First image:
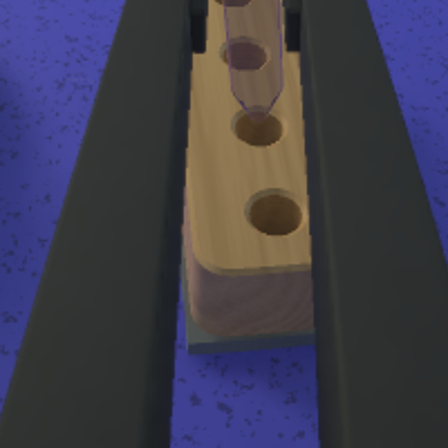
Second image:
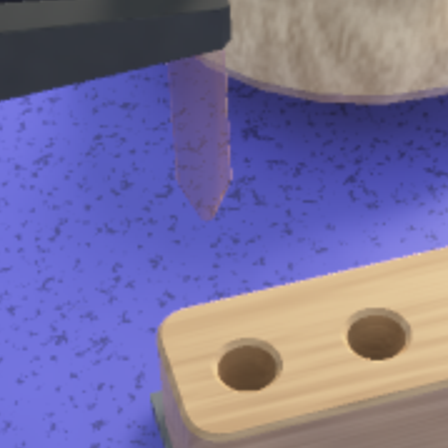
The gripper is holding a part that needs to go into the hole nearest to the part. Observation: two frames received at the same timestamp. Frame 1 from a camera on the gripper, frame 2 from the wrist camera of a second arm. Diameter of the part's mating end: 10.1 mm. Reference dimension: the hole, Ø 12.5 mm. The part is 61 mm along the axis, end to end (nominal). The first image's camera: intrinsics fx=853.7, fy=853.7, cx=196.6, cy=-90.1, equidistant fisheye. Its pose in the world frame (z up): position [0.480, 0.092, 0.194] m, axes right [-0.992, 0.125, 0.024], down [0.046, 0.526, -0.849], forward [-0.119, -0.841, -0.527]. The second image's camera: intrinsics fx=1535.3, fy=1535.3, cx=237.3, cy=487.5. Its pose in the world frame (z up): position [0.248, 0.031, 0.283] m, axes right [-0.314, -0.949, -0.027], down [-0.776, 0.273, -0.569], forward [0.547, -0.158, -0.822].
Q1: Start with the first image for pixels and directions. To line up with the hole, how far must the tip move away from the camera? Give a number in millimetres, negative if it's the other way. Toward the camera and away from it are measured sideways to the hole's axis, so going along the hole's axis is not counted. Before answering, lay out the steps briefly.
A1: The first image: tip at [258, 118], hole at [276, 212]
The second image: tip at [206, 216], hole at [247, 365]
Let g be the gap along the axis, d the offset away from the first image's camera, and s the offset to the right in the first image
s ≈ -6.2 mm
In the first image it looks 18.0 mm out along the axis: 0.62 g + 0.78 d + 0.02 s = 18.0
In the second image it looks -6.7 mm across the axis (right is positive): 1.0 d + 0.02 s = -6.7
Solving: g = 37.5 mm, d = -6.6 mm
Answer: 6.6
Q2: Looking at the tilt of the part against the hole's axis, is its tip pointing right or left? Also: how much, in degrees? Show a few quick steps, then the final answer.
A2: Tip at [258, 118]
20 mm back along its center line: [254, 42]
If it were straight, that would be at [266, 42]
The difference has a component of 11.8 px left
At about 5.45 px/mm, that's 11.8 / 5.45 = 2.2 mm
Its top leans asin(2.2 / 20) = 6° that way, so its tip points right
Answer: 6 degrees right
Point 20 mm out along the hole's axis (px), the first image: [284, 156]
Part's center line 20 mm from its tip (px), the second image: [200, 129]
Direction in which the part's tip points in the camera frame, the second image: [0.04, 0.65, 0.76]
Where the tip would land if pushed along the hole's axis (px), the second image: [214, 343]
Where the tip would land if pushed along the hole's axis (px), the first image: [246, 231]
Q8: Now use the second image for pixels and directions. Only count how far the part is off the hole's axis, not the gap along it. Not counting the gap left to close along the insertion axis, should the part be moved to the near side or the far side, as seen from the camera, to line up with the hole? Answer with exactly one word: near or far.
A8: near
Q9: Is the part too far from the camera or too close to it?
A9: Too far from the camera, by 6.2 mm.
